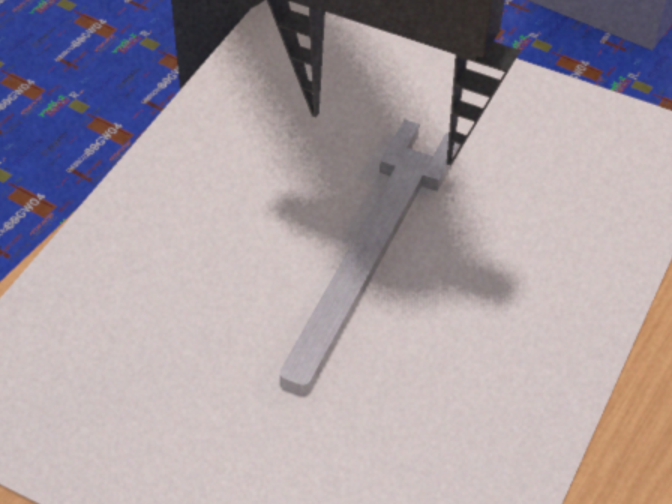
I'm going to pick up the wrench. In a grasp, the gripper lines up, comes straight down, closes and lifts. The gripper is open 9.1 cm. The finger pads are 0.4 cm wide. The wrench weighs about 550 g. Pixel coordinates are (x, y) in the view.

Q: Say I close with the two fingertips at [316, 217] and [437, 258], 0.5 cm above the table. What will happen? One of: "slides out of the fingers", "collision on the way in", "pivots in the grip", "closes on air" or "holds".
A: holds
